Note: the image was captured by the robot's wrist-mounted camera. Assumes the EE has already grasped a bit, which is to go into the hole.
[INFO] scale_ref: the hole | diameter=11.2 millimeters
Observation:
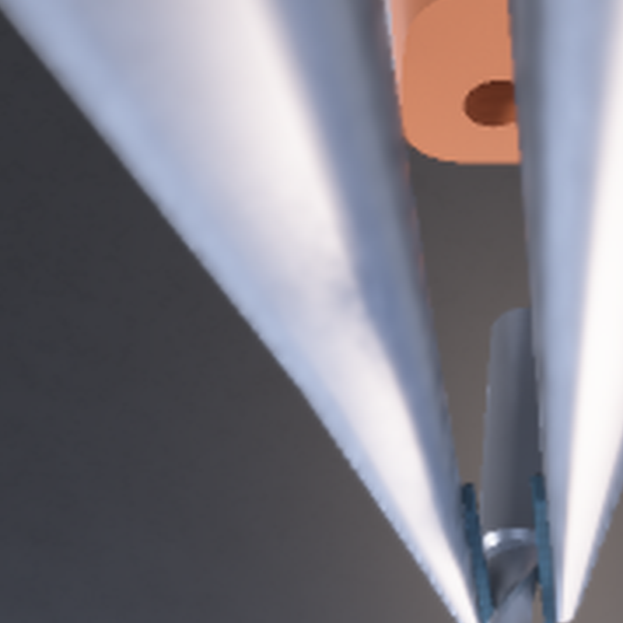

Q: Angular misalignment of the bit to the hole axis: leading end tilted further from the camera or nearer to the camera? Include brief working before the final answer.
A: If it were straight, the bit would be seen about 53° from end-on
It's seen about 43° from end-on
Its back end leans 53 - 43 = 10° nearer to the camera, so its leading end points further from the camera
Answer: Further
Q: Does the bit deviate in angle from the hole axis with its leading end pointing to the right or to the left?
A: Right
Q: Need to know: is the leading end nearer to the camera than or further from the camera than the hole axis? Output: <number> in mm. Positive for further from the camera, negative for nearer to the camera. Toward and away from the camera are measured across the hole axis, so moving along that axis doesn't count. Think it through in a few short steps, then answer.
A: Leading end at [526, 328], hole at [496, 103]
Gap along the axis ≈ 51.9 mm
Pushed straight in, it lands at [494, 89]
Its miss has a component of 14.6 px nearer to the camera
Scale that way ≈ 4.17 px/mm
Offset = 14.6 / 4.17 = 3.5 mm
Answer: -3.5
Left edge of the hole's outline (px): [463, 108]
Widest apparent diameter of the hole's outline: 68 px
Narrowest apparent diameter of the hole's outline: 46 px
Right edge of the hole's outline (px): [530, 99]
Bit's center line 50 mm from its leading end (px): [514, 601]
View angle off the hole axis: 44 deg
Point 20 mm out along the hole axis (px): [508, 187]
